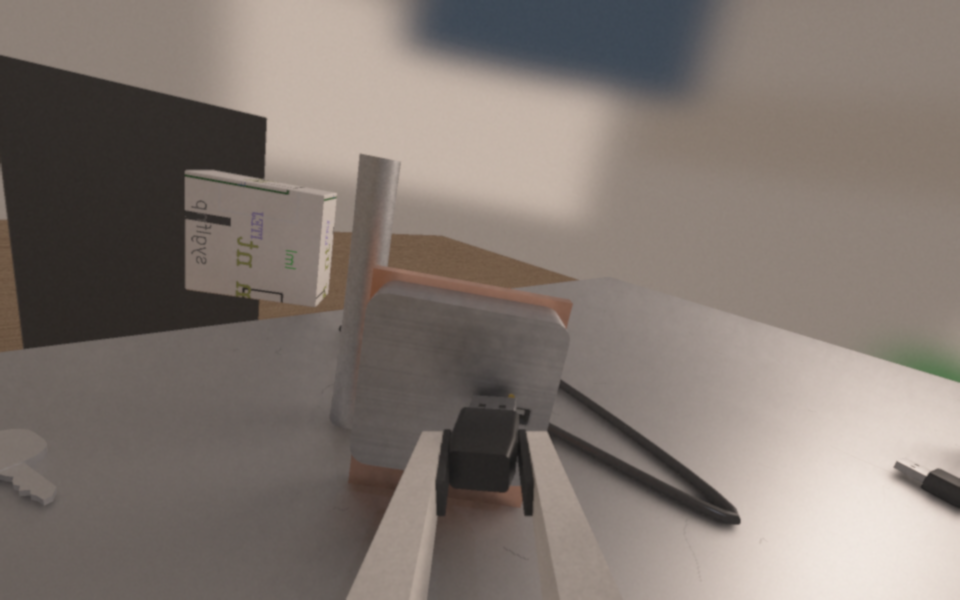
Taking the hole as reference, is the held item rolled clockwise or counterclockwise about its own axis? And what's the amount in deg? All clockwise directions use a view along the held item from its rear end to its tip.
11 degrees counterclockwise
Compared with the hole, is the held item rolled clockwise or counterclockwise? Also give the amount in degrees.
11 degrees counterclockwise
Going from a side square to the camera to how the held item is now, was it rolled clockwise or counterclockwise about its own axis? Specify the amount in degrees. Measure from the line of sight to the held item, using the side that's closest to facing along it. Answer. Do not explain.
11 degrees counterclockwise
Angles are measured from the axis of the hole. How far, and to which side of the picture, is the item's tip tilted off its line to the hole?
8° to the right
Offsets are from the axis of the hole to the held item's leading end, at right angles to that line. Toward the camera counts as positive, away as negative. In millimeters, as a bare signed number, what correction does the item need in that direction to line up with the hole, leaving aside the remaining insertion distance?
-5
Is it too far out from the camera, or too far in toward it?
Too far in toward the camera, 5 mm.
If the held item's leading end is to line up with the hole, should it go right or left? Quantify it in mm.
3 mm right
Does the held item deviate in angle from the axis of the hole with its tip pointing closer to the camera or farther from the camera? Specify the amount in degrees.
4 degrees farther
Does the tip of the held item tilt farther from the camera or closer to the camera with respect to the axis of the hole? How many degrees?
4 degrees farther
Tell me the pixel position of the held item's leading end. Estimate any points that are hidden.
(494, 403)
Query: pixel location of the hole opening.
(507, 414)
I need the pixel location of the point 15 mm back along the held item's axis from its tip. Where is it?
(487, 432)
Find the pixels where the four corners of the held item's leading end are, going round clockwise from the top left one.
(473, 394), (516, 397), (516, 412), (473, 409)
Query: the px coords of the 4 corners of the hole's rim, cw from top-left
(487, 402), (531, 409), (527, 425), (483, 418)
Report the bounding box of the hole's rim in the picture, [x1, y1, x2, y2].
[483, 402, 531, 425]
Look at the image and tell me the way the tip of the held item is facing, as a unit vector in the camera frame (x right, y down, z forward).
[0.13, -0.23, 0.97]
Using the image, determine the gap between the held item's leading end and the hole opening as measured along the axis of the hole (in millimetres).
3
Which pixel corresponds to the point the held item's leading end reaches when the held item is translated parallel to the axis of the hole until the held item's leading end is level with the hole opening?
(494, 398)
